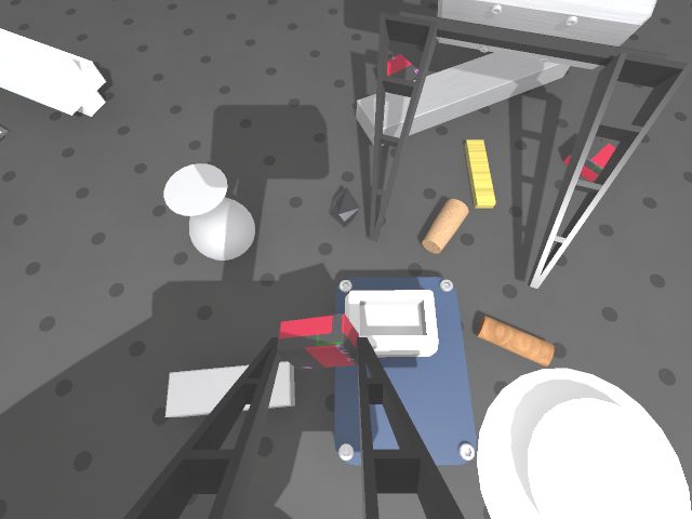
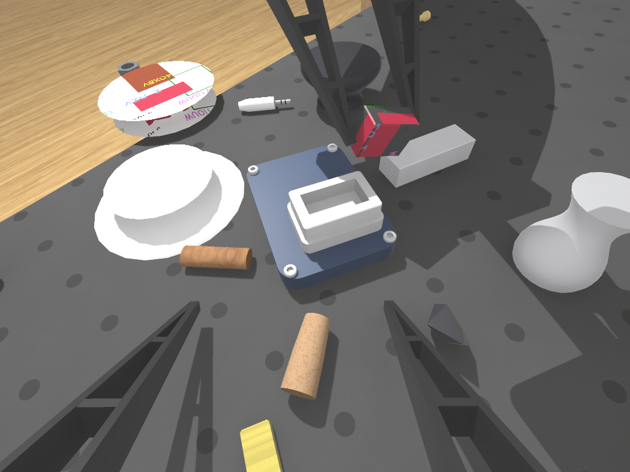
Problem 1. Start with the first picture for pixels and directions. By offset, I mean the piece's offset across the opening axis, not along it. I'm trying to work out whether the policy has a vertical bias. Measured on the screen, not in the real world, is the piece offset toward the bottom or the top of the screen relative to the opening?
Bottom

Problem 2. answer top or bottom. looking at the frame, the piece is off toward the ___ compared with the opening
bottom

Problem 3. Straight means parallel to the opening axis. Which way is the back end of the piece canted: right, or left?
It's canted left.

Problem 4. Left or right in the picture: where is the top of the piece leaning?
Left

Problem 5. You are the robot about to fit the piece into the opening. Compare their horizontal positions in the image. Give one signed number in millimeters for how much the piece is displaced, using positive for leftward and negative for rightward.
+29.5 mm

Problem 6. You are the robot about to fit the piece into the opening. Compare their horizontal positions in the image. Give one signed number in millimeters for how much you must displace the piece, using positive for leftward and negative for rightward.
-29.5 mm

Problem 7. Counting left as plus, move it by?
-29.5 mm

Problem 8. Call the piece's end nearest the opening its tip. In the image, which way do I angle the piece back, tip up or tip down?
Tip up

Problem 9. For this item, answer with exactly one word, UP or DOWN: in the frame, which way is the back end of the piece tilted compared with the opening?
UP
